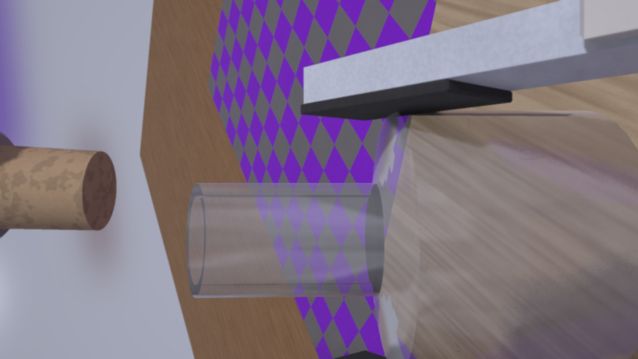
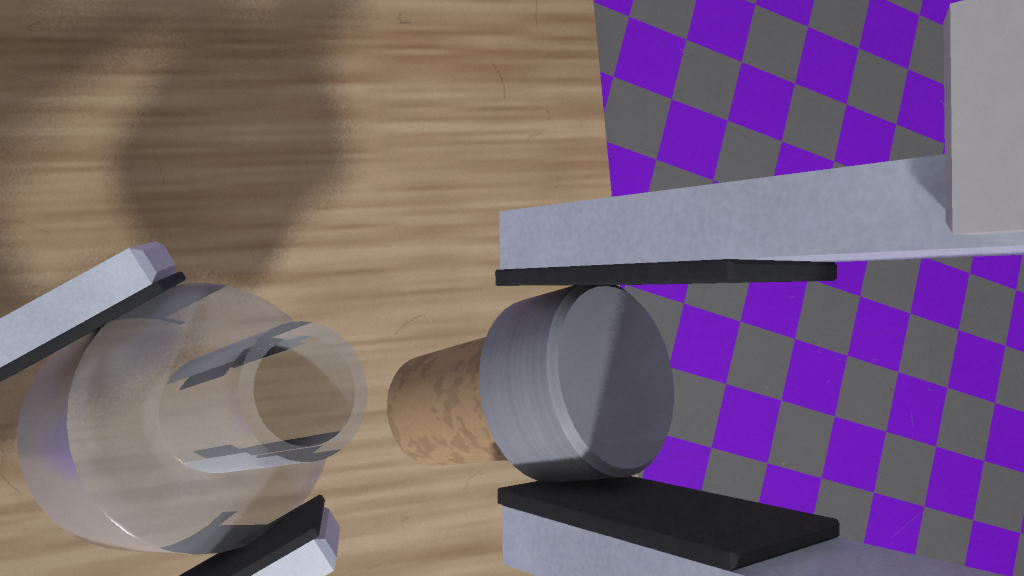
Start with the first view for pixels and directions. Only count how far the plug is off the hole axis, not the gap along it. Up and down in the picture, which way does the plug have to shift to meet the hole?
Down
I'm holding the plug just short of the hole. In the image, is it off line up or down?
up
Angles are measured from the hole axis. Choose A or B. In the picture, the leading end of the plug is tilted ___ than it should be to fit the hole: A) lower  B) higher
A
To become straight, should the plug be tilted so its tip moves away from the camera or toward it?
It should be tilted so its tip moves away from the camera.
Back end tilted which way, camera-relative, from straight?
Away from the camera.
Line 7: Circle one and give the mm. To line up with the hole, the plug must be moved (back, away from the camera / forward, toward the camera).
Forward, toward the camera, 5.1 mm
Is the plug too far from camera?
Yes
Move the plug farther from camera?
No
